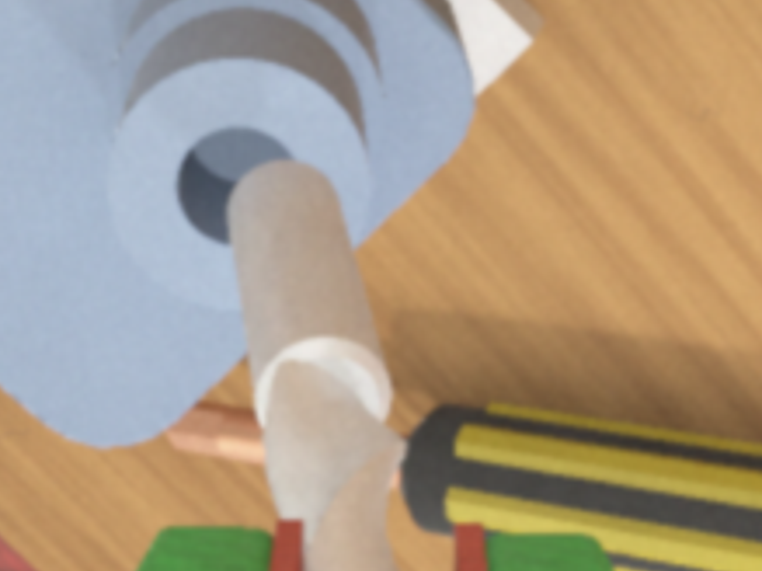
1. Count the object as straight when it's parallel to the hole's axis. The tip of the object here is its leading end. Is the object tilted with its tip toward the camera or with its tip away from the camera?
It's tilted 5° with its tip toward the camera.
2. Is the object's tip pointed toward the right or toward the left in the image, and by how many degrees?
Toward the left, 6°
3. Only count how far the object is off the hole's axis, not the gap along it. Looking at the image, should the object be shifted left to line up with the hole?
Yes
